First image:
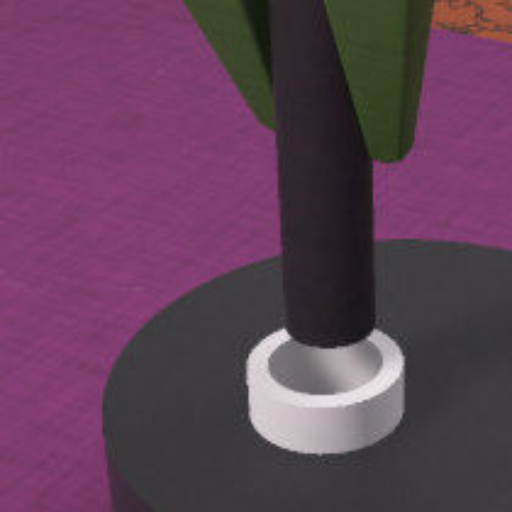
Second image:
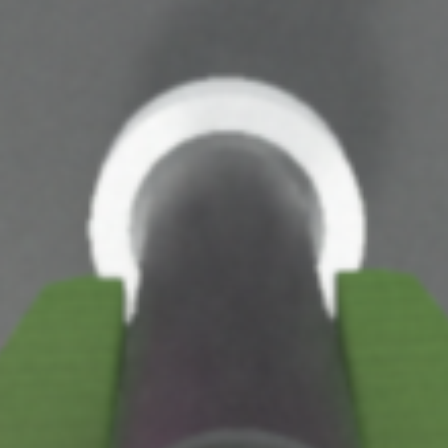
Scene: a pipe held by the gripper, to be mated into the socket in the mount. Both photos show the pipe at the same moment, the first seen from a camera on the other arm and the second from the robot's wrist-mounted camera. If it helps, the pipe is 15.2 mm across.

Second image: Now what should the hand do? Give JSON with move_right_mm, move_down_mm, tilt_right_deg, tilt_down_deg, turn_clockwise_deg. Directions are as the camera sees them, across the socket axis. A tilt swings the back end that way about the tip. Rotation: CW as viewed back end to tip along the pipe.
{"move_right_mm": 0.0, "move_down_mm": 1.8, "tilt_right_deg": 0, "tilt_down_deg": 0, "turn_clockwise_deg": 0}
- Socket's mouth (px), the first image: (325, 362)
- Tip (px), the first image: (330, 323)
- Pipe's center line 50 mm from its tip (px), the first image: (321, 46)
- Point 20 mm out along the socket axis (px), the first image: (321, 259)
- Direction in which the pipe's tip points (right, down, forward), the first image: [-0.01, 0.89, 0.46]
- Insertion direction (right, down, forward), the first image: [-0.01, 0.89, 0.46]
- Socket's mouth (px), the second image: (226, 229)
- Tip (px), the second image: (227, 228)
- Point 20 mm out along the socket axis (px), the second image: (228, 287)
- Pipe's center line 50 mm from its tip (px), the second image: (234, 422)
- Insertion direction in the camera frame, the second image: [0.03, -0.02, 1.00]
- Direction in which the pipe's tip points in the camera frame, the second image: [0.03, -0.02, 1.00]
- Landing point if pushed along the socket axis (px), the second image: (226, 211)
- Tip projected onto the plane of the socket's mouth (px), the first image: (331, 357)
